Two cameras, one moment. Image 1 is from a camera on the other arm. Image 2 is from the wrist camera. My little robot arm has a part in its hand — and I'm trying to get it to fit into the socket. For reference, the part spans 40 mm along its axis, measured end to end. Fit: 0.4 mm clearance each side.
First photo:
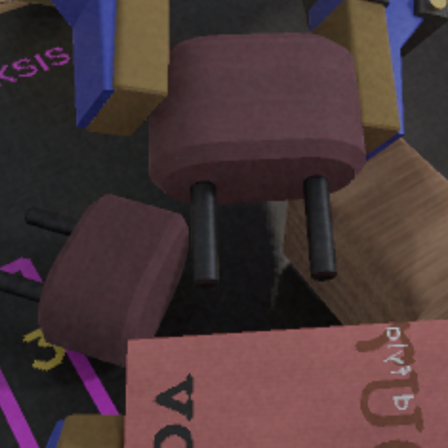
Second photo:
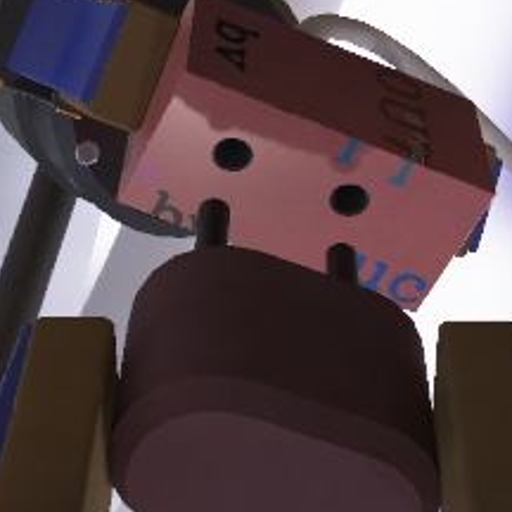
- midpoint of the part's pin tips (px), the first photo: (265, 281)
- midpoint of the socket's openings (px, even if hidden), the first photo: (279, 351)
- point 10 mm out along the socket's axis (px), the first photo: (275, 285)
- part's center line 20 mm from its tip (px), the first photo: (258, 163)
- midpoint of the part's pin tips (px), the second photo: (278, 230)
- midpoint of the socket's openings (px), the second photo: (291, 177)
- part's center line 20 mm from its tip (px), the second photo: (276, 348)
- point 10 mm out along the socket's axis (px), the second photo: (291, 227)
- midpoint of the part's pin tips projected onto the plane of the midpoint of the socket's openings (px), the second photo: (278, 178)
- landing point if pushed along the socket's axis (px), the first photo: (268, 350)
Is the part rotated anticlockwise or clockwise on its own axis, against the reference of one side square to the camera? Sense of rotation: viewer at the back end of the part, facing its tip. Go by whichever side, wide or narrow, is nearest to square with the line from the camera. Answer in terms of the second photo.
clockwise
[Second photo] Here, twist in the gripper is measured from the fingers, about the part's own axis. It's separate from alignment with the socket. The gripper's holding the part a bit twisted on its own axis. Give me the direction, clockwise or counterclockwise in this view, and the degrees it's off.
Clockwise, 23°
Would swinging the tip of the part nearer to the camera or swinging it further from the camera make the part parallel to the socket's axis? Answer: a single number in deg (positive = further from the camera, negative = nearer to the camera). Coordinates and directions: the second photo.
-1
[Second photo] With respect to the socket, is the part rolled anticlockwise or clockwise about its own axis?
anticlockwise
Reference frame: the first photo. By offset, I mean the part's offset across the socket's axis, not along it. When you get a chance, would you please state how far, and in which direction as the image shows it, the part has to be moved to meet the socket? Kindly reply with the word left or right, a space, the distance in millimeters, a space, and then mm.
right 2 mm
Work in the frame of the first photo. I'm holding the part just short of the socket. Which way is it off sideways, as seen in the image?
Left.
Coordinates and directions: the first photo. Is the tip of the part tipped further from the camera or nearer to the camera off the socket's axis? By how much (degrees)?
1 degree nearer
